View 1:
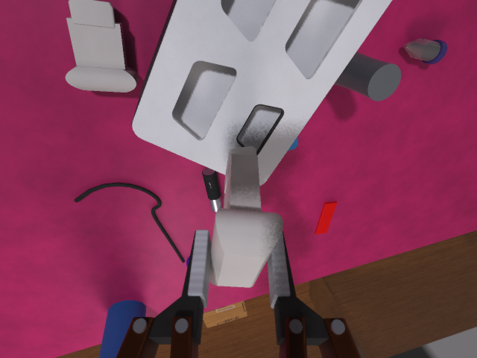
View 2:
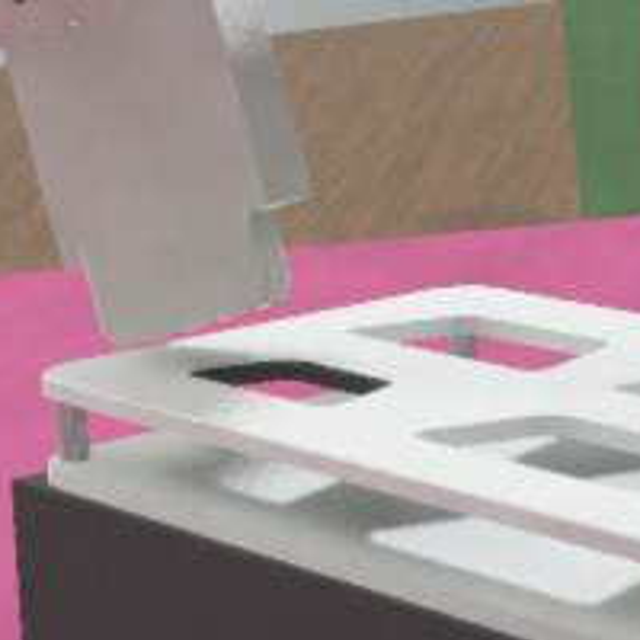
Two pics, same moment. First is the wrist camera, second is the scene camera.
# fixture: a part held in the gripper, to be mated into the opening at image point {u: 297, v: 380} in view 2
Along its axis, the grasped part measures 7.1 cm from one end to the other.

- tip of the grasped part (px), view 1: x=239, y=162
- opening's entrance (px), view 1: x=258, y=129
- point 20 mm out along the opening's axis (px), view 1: x=264, y=141
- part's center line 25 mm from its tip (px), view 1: x=239, y=193
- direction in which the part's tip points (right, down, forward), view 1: [0.01, -0.75, 0.66]
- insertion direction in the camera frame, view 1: [-0.10, -0.52, 0.85]
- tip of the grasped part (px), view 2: x=212, y=322
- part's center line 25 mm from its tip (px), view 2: x=169, y=168
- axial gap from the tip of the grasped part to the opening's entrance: 5.7 mm
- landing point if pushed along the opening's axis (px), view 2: x=213, y=357
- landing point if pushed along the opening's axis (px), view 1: x=238, y=158

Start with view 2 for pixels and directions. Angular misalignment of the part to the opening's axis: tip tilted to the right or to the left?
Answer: right

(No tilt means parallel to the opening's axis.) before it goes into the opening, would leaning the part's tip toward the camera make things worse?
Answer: yes

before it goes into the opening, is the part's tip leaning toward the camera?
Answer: yes

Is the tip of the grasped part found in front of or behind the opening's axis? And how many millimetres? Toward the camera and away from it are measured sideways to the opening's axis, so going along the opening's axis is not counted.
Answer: 18.9 mm behind

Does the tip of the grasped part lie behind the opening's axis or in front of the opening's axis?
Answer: behind

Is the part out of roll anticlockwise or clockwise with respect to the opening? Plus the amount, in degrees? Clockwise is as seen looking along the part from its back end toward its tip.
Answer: 22° anticlockwise

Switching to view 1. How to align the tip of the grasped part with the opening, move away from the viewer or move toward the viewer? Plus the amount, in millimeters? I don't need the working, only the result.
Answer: 14.5 mm toward

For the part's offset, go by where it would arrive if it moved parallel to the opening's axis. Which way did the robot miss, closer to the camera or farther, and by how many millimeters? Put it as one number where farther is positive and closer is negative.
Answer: +14.5 mm

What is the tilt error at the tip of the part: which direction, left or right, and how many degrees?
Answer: Right, 11°
